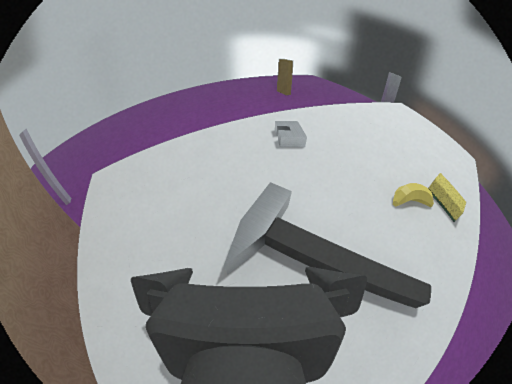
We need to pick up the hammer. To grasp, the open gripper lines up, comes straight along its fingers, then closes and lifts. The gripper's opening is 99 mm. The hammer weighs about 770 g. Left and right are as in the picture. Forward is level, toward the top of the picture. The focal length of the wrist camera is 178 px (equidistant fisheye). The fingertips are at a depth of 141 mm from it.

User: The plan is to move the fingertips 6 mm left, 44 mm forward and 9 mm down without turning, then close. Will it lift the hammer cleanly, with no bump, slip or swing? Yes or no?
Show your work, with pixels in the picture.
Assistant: Open fingertips: (196, 232) and (291, 232)
Their height above the table: 31 mm
Way in: clear.
The fingers overlap it by 2 mm from their tips.
They meet a corner or a slope.
That's too steep for friction to hold.
Answer: No

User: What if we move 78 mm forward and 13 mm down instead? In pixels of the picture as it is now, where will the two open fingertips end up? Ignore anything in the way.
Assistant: (208, 209) and (292, 208)

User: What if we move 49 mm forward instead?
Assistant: (200, 224) and (298, 223)

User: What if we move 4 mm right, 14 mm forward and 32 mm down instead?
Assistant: (207, 267) and (300, 265)

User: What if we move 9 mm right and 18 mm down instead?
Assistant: (207, 276) and (310, 274)

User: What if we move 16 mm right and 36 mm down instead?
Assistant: (217, 281) and (311, 278)

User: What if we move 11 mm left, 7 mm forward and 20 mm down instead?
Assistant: (189, 268) and (288, 269)

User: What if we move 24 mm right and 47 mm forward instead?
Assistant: (224, 227) and (321, 224)
